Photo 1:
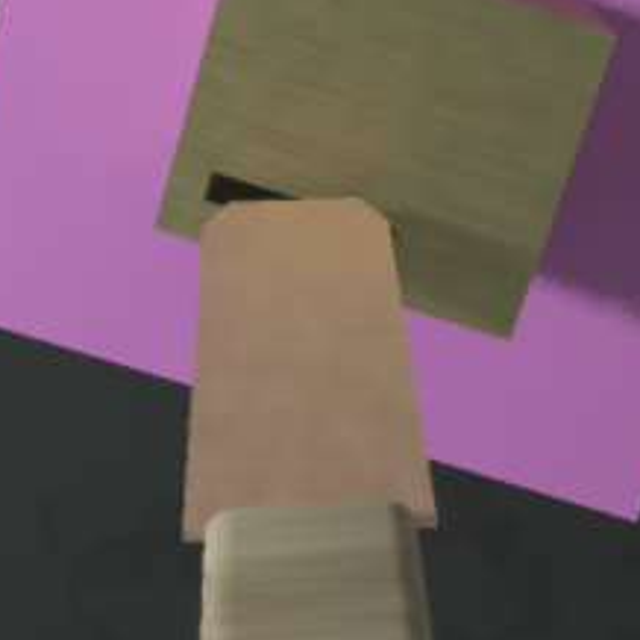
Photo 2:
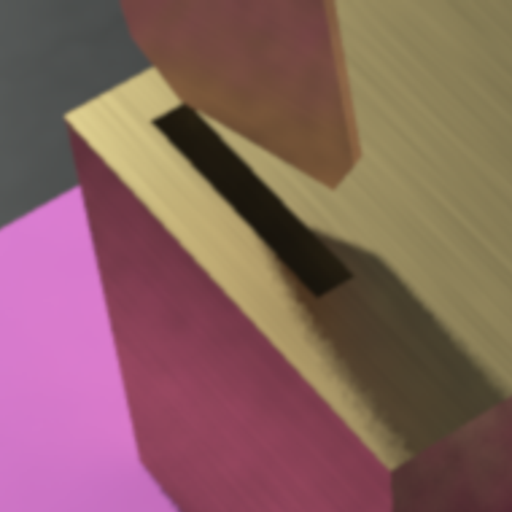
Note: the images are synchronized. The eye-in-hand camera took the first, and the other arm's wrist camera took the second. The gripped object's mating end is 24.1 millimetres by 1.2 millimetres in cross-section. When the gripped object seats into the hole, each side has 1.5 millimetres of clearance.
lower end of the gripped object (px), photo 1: [294, 202]
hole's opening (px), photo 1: [303, 216]
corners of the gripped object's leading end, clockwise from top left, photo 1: [230, 202], [357, 197], [357, 201], [230, 206]
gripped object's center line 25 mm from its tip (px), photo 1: [298, 288]
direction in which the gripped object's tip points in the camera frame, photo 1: [-0.12, -0.50, 0.86]
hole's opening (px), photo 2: [250, 197]
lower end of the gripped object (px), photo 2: [257, 142]
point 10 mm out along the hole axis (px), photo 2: [240, 117]
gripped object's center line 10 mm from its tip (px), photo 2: [242, 82]
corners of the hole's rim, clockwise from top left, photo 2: [149, 121], [186, 100], [355, 276], [316, 299]
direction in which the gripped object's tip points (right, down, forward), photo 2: [0.07, 0.23, 0.97]
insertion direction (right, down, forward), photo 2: [0.03, 0.46, 0.89]
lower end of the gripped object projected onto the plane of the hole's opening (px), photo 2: [261, 174]
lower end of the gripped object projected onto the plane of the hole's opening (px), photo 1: [297, 196]
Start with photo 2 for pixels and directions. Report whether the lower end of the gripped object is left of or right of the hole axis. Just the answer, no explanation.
right
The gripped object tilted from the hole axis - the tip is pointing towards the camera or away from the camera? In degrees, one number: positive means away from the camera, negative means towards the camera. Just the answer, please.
13.7
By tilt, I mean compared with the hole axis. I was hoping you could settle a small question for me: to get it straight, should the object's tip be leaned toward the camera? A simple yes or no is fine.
Yes
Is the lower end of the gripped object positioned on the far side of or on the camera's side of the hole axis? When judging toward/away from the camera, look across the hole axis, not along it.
far side
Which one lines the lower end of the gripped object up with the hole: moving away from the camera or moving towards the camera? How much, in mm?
2.6 mm towards
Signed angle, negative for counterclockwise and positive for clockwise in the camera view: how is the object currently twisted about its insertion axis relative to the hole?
-18.4°
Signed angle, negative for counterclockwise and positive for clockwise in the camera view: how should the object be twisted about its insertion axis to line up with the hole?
18.4°
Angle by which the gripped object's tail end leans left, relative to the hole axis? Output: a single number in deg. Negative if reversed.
4.3
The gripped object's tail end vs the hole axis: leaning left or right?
left
